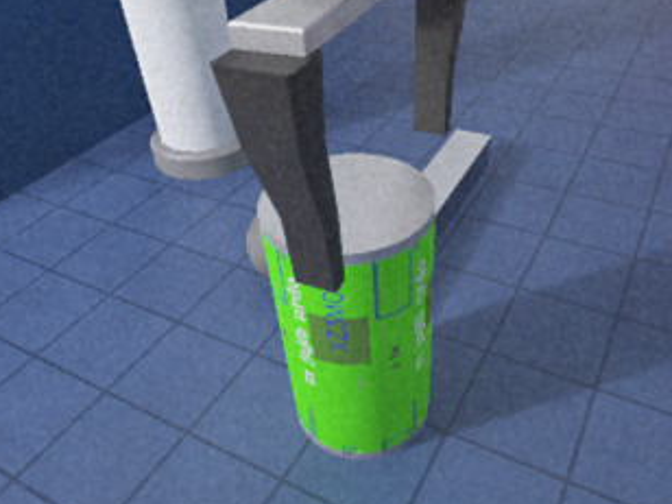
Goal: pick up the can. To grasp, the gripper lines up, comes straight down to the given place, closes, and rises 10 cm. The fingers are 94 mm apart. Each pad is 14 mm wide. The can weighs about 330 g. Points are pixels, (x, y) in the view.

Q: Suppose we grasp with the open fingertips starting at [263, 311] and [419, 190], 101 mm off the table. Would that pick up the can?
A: Yes
